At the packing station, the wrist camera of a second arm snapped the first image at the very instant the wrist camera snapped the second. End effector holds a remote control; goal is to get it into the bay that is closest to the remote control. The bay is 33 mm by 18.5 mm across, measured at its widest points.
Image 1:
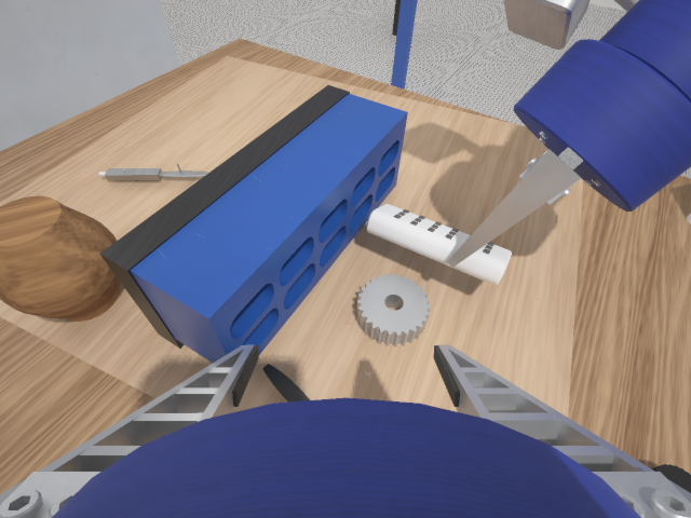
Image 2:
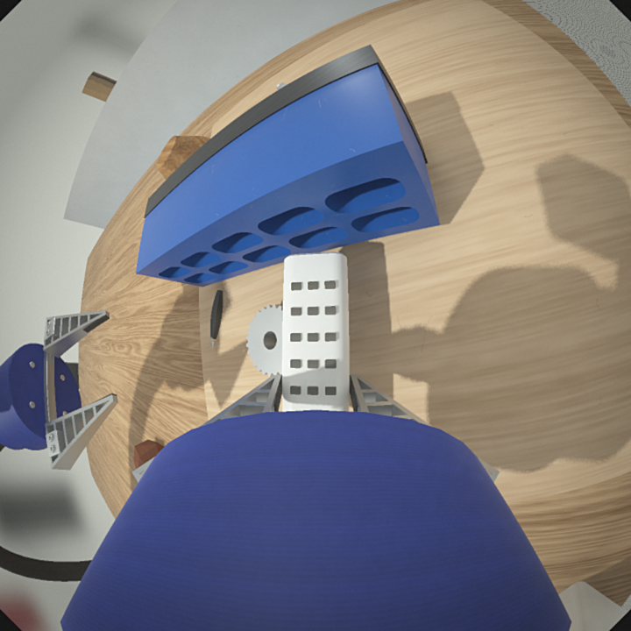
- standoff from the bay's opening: 12 mm

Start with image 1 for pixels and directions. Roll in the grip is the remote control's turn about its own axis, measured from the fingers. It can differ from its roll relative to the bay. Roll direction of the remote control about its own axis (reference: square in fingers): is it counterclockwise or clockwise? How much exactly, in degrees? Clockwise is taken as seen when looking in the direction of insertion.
counterclockwise, 9°
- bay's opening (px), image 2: (317, 238)
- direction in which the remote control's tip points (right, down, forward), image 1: [-0.85, -0.39, 0.34]
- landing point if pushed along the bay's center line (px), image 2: (315, 237)

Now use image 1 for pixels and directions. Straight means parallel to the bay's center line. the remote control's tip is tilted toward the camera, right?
no

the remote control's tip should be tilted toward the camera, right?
yes

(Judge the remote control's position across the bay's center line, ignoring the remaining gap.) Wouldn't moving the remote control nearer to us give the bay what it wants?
No

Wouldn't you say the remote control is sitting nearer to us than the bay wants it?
Yes

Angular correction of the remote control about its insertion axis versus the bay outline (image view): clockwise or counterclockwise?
counterclockwise

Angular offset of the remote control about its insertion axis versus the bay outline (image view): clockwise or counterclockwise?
clockwise
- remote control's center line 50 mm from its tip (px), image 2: (315, 357)
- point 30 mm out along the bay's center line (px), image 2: (319, 293)
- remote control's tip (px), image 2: (315, 258)
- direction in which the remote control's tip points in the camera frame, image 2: [0.00, -0.99, 0.16]
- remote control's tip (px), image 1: (376, 217)
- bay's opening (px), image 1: (361, 212)
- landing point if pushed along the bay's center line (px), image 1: (361, 210)
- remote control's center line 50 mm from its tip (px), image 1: (443, 243)
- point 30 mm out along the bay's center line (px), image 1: (399, 228)
